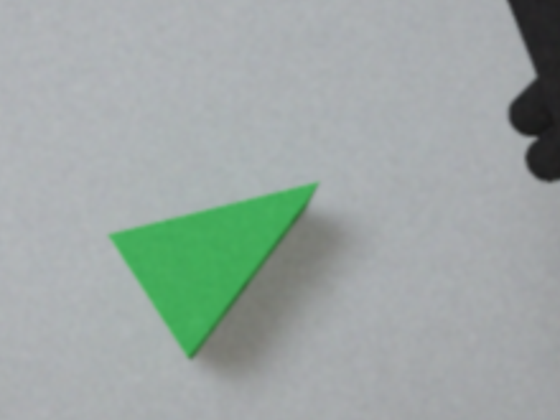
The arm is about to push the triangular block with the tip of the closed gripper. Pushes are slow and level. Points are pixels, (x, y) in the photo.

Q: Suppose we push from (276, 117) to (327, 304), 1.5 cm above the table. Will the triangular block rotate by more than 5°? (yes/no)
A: yes
